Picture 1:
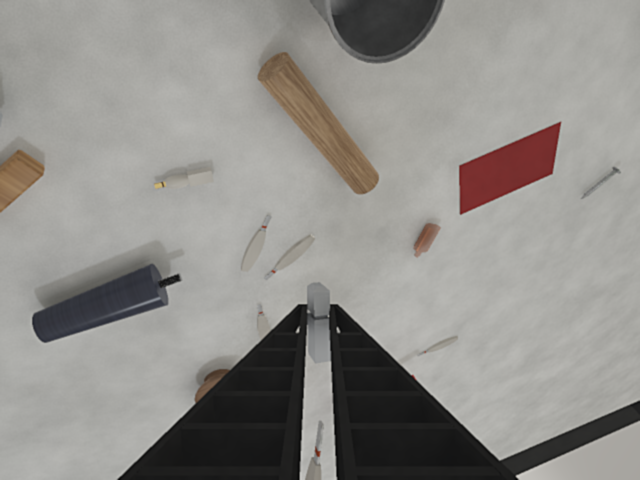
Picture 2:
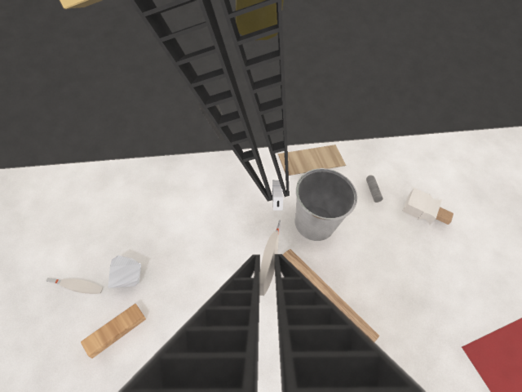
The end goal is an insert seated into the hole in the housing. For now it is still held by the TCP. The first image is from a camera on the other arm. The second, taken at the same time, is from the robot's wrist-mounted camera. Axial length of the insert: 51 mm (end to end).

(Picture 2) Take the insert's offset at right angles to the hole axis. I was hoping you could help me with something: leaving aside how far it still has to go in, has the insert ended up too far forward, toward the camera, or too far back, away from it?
forward
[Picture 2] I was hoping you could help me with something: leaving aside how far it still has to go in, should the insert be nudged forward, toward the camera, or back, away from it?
back
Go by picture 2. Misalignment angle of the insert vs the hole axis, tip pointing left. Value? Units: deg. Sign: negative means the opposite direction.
-9
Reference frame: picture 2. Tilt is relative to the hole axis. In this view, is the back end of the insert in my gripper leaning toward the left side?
Yes
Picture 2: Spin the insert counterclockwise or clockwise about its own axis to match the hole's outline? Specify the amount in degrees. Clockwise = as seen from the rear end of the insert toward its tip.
Hard to tell from this view: probably between 28° clockwise and 12° counterclockwise. I'd look again from closer, or from another side.
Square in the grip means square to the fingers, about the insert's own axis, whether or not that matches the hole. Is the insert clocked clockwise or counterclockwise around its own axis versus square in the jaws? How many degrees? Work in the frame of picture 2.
Hard to tell from this view: probably between 15° clockwise and 24° counterclockwise. A closer look or another angle would help.
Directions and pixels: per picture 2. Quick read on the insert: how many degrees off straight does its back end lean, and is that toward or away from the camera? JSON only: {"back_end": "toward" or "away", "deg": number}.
{"back_end": "toward", "deg": 4}
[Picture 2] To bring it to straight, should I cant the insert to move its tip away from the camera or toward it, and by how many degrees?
Tip toward the camera, 4°
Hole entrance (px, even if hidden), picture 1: (319, 357)
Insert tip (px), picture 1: (321, 423)
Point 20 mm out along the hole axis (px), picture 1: (320, 415)
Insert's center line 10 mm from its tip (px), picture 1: (317, 452)
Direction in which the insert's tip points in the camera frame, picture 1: [0.13, -0.99, -0.05]
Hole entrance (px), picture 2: (278, 203)
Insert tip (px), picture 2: (280, 223)
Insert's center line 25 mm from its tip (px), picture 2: (272, 250)
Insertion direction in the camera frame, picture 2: [0.01, -0.43, 0.90]
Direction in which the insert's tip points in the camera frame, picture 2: [0.18, -0.38, 0.91]
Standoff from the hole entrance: 22.0 mm
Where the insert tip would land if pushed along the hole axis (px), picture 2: (278, 201)
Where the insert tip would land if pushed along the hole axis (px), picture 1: (320, 358)
